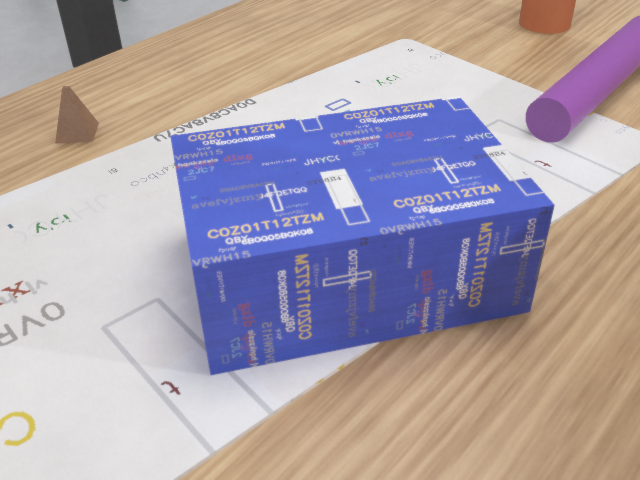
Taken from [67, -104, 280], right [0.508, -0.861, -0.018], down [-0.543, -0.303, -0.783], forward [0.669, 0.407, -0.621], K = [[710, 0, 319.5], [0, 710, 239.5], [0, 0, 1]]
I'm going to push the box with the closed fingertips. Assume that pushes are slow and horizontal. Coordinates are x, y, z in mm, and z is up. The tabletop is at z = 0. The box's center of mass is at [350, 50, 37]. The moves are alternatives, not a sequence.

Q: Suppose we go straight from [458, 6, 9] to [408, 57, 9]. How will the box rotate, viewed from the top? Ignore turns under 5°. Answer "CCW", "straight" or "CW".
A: CCW

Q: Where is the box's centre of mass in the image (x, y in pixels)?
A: [346, 222]

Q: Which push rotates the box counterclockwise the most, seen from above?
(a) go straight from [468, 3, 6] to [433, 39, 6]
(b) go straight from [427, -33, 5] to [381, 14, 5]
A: (a)
